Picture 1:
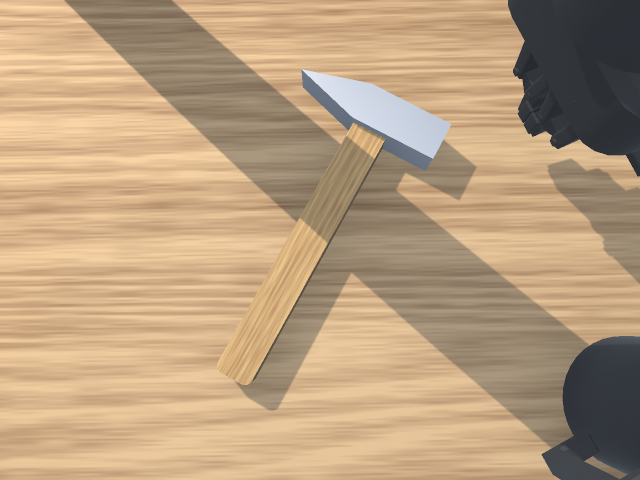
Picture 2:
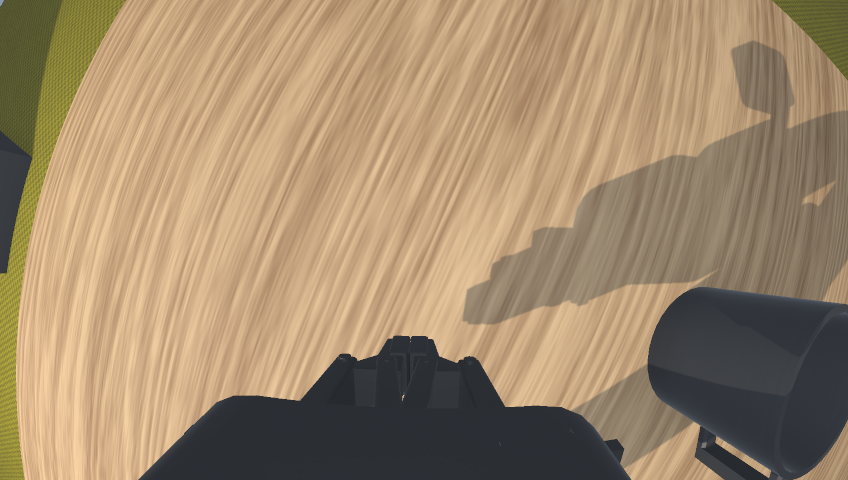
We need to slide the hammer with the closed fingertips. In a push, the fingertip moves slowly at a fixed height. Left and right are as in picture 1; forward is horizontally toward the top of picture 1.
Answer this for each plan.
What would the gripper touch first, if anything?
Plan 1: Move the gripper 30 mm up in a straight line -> Nothing
